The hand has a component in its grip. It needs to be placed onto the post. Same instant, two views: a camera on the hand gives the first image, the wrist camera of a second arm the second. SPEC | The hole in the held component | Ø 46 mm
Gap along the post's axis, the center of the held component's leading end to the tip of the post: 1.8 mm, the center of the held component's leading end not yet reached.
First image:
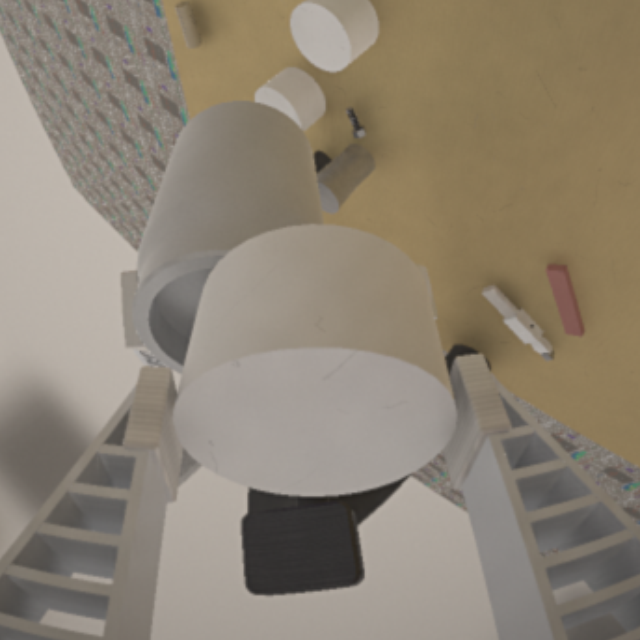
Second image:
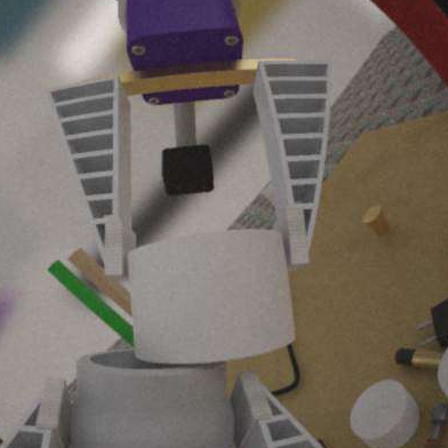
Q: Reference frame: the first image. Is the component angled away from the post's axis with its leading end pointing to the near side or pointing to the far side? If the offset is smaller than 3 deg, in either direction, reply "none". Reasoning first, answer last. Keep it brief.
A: If it were straight, the component would be seen about 45° from end-on
It's seen about 45° from end-on
Its rear end leans 45 - 45 = 0°
Answer: none

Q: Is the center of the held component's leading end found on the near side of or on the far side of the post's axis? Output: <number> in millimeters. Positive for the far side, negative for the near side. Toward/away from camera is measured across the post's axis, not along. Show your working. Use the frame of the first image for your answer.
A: The first image: leading end at (315, 315), post at (228, 329)
The second image: leading end at (215, 347), post at (151, 357)
Let g be the gap along the axis, d the offset away from the first image's camera, and s the offset to the right in the first image
s ≈ 19.2 mm
In the first image it looks -4.3 mm out along the axis: 0.72 g + 0.69 d - 0.07 s = -4.3
In the second image it looks 2.2 mm out along the axis: 0.99 g - 0.16 d - 0.03 s = 2.2
Solving: g = 1.8 mm, d = -6.2 mm
Answer: -6.2

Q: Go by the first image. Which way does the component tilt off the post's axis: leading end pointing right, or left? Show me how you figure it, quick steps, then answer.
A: Leading end at (315, 315)
30 mm back along its center line: (314, 430)
If it were straight, that would be at (326, 429)
The difference has a component of 11.5 px left
At about 5.68 px/mm, that's 11.5 / 5.68 = 2.0 mm
Its rear end leans asin(2.0 / 30) = 4° that way, so its leading end points right
Answer: right
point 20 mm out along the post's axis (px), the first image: (222, 398)
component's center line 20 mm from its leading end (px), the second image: (209, 285)
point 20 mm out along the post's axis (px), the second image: (150, 292)
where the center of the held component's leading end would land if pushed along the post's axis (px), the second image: (215, 353)
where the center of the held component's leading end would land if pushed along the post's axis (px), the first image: (314, 309)

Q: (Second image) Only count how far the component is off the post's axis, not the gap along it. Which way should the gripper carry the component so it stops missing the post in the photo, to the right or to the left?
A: It should carry it to the left.

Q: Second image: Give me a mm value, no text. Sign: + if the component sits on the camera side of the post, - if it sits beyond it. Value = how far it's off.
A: -4.5
